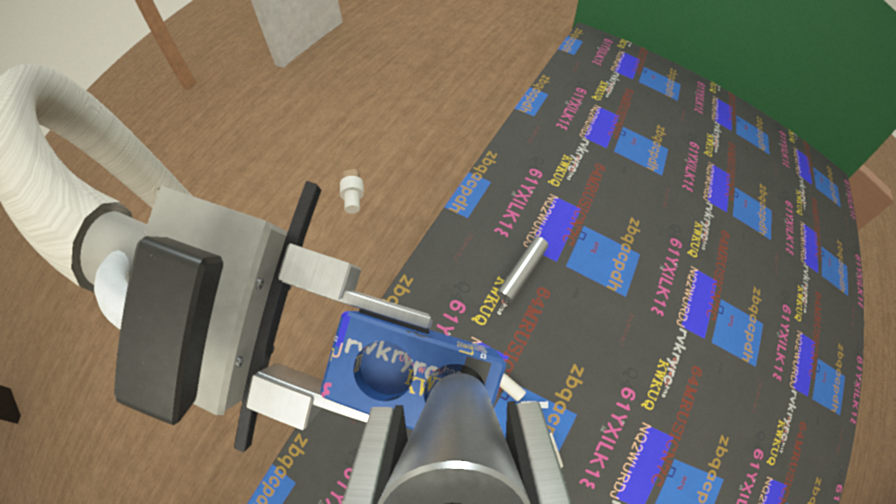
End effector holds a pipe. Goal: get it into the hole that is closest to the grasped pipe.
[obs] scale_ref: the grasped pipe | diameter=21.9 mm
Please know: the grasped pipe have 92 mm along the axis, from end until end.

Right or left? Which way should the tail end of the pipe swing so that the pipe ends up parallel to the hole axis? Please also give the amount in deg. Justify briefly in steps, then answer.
Tip at (459, 402)
50 mm back along its center line: (457, 444)
If it were straight, that would be at (458, 453)
The difference has a component of 0.8 px left
At about 4.26 px/mm, that's 0.8 / 4.26 = 0.2 mm
Its tail end leans asin(0.2 / 50) = 0° that way
=> 0 degrees

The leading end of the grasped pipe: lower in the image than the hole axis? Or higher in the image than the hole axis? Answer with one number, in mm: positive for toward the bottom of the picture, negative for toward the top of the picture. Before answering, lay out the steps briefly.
Tip at (459, 402), hole at (454, 394)
Gap along the axis ≈ 4.9 mm
Pushed straight in, it lands at (459, 399)
Its miss has a component of 5.0 px toward the bottom of the picture
Scale that way ≈ 2.54 px/mm
Offset = 5.0 / 2.54 = 2.0 mm
=> 2.0

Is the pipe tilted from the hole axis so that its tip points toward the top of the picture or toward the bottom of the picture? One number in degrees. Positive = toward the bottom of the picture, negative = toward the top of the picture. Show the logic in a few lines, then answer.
Tip at (459, 402)
50 mm back along its center line: (457, 444)
If it were straight, that would be at (458, 453)
The difference has a component of 9.0 px toward the top of the picture
At about 3.79 px/mm, that's 9.0 / 3.79 = 2.4 mm
Its tail end leans asin(2.4 / 50) = 3° that way, so its tip points toward the bottom of the picture
=> 3

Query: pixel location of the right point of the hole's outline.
(486, 393)

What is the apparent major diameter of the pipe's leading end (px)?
60 px

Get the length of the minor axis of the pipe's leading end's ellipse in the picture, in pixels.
57 px

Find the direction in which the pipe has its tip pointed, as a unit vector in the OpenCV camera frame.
[0.04, 0.19, 0.98]

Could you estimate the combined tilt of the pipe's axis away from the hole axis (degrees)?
3 degrees
